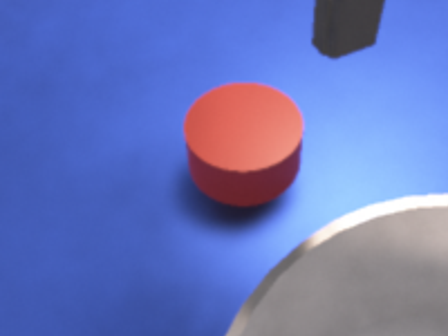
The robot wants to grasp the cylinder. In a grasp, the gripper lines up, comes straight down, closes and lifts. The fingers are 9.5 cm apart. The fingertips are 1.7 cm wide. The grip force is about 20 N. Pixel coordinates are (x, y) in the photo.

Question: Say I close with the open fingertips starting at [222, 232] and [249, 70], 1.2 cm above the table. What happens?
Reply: It's held firmly, and lifts cleanly.
